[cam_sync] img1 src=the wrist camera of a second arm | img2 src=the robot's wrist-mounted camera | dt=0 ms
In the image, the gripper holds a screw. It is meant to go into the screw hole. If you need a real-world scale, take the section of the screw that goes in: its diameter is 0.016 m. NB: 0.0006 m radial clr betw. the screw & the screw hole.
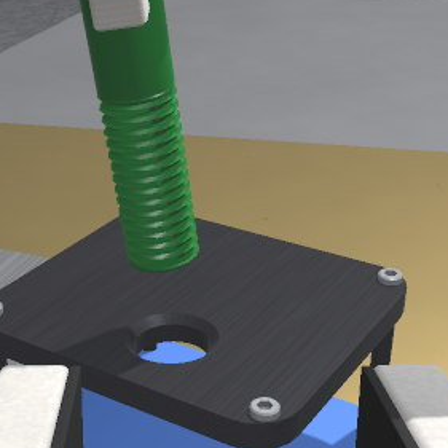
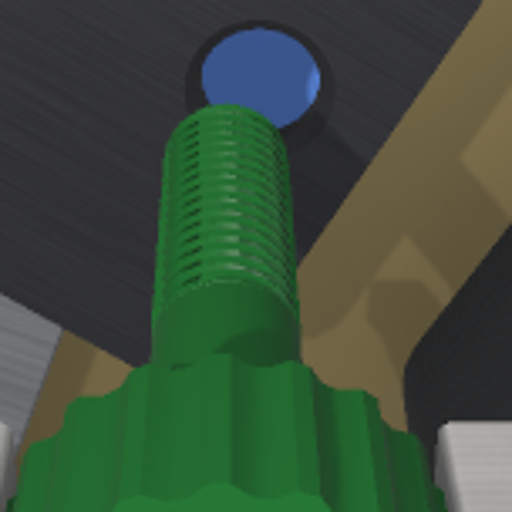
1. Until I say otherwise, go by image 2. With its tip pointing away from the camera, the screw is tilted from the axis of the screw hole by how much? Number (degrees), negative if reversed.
-7
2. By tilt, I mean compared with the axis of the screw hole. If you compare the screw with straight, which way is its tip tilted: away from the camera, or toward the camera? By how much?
Toward the camera, 7 degrees
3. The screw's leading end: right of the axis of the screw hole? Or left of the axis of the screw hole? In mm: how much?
left, 4 mm
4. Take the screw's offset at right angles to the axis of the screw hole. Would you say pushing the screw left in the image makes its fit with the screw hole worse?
Yes
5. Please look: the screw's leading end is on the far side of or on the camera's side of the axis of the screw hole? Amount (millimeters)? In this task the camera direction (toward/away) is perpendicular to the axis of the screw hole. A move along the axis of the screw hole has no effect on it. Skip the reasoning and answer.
far side, 2 mm
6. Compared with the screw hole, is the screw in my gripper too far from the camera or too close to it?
It's too far from the camera.
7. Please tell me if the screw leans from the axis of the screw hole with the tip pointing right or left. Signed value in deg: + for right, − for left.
-3
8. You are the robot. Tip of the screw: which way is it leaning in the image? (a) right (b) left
b
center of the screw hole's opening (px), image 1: (171, 337)
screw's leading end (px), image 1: (163, 255)
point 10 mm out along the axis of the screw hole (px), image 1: (171, 298)
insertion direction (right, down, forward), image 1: [0.02, 0.86, 0.52]
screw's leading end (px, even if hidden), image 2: (226, 155)
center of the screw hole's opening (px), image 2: (259, 91)
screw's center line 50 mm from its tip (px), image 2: (226, 418)
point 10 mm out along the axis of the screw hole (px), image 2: (257, 118)
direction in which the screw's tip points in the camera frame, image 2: [0.00, -0.41, 0.91]
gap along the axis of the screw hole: 19 mm
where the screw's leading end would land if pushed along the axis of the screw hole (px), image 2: (232, 102)
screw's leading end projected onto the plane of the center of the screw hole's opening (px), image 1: (165, 328)
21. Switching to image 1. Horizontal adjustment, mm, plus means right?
1 mm
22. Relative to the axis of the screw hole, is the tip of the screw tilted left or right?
right
